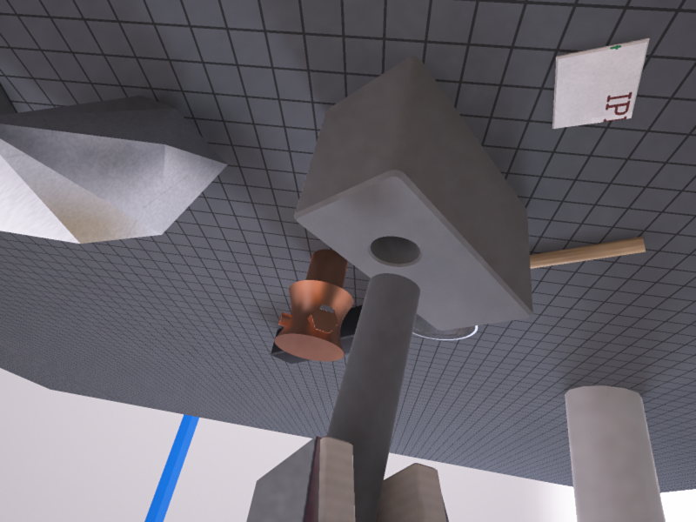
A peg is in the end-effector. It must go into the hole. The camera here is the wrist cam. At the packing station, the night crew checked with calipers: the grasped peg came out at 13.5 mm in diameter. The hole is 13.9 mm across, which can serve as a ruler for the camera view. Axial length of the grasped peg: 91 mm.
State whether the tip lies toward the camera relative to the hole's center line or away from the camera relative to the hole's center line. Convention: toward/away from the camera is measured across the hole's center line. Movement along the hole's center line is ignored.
Toward

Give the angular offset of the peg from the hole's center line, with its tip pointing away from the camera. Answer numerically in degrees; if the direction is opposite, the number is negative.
2

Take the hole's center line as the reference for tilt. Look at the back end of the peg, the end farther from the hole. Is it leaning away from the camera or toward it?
Toward it

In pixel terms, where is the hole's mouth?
(394, 252)

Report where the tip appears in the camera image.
(394, 288)

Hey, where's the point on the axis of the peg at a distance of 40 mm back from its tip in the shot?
(356, 448)

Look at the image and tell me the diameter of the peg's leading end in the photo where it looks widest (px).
52 px

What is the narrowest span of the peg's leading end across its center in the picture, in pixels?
26 px

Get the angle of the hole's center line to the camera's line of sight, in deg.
57°

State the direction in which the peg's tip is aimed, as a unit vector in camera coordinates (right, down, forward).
[0.26, -0.81, 0.53]

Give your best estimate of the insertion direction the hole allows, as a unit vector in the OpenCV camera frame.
[0.18, -0.84, 0.52]

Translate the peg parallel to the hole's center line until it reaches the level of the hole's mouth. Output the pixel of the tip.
(399, 249)

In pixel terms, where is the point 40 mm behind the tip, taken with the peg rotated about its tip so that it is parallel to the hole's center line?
(372, 453)

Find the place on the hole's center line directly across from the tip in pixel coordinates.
(389, 290)
